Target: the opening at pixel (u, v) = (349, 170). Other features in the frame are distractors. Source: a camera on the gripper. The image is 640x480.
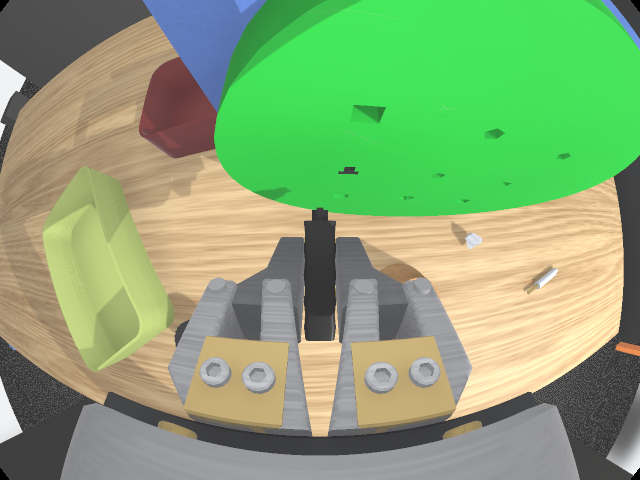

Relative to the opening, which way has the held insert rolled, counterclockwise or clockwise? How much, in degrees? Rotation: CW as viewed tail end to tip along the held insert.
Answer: Can't tell exactly from this view: probably between 23° clockwise and 6° counterclockwise. I'd look again from closer, or from another side.
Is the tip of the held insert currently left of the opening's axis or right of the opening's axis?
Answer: left
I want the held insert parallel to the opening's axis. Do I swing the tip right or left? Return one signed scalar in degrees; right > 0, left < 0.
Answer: 0
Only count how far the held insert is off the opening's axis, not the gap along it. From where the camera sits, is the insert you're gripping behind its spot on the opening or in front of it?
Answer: Behind
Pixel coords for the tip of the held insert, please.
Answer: [319, 209]
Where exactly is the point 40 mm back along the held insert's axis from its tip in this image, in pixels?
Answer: [319, 324]
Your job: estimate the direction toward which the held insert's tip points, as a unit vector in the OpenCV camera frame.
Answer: [0.00, -1.00, 0.08]
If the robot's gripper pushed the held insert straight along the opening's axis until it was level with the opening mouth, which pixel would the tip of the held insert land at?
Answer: [319, 179]
